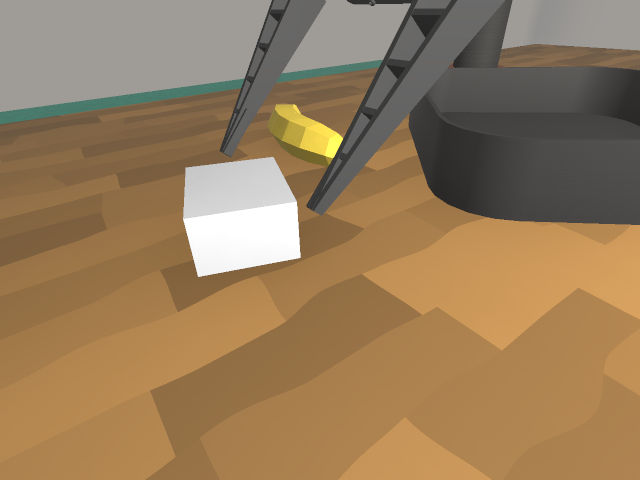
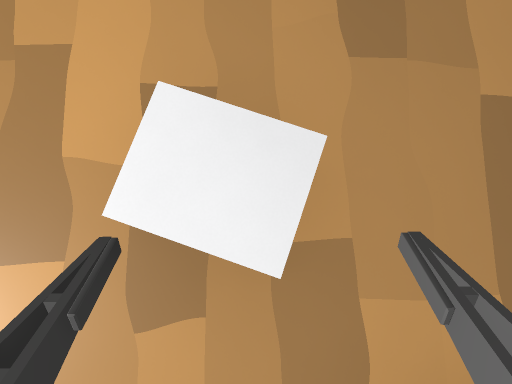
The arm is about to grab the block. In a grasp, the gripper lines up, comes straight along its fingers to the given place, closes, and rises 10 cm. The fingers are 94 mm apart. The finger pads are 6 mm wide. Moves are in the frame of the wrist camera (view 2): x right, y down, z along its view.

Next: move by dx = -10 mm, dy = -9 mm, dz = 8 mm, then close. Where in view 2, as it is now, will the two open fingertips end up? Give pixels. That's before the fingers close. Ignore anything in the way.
(102, 215) and (363, 210)

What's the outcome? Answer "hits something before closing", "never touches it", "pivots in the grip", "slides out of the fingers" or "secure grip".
secure grip
